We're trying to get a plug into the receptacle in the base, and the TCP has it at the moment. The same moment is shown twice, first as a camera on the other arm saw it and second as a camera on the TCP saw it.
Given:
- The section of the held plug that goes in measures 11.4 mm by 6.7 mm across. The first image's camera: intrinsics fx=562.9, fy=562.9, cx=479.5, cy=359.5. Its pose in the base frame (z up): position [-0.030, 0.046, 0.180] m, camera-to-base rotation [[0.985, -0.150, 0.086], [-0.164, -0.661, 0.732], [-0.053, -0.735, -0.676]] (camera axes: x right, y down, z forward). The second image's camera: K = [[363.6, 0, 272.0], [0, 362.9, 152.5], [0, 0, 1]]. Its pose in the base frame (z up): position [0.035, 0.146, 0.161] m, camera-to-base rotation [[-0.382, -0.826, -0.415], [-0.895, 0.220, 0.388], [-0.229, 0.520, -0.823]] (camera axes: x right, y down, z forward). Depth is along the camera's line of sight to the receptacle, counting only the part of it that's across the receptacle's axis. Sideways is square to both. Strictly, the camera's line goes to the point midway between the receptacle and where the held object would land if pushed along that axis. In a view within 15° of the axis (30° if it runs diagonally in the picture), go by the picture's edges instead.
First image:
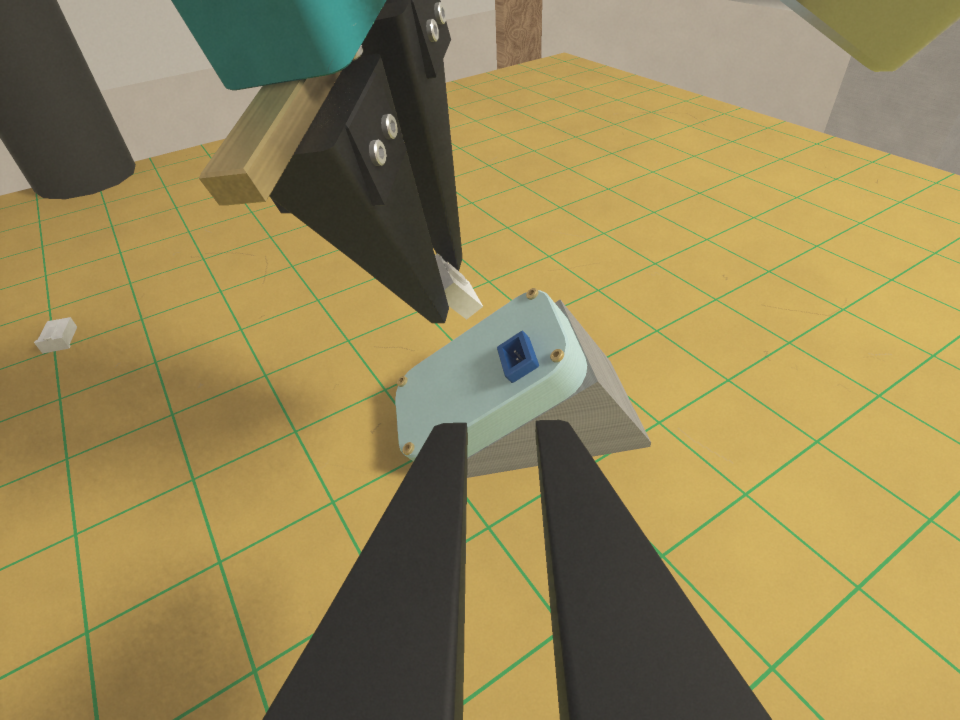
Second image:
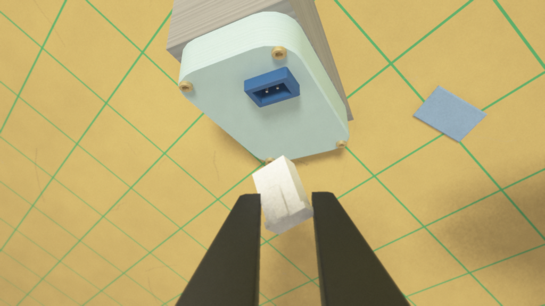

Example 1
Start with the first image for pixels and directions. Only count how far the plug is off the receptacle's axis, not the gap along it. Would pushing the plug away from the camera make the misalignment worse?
No
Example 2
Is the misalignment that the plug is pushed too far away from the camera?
No
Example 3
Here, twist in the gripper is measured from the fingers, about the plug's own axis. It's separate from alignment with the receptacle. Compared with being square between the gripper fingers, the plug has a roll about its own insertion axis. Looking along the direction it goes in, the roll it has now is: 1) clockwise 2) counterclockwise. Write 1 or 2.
2
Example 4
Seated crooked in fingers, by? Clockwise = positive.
-30°
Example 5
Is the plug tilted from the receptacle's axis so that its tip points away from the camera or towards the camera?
Away
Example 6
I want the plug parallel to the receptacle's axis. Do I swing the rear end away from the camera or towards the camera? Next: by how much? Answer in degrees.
17° away
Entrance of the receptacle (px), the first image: [513, 352]
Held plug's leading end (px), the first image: [468, 300]
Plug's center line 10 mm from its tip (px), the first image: [451, 287]
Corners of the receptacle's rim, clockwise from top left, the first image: [502, 347], [518, 336], [526, 358], [508, 369]
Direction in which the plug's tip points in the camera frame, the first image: [0.49, 0.32, 0.81]
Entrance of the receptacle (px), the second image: [272, 93]
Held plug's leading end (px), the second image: [273, 168]
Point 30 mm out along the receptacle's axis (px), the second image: [273, 172]
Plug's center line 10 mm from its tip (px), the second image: [282, 195]
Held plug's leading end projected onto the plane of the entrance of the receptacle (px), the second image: [271, 90]
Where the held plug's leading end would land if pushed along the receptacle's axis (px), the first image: [517, 351]
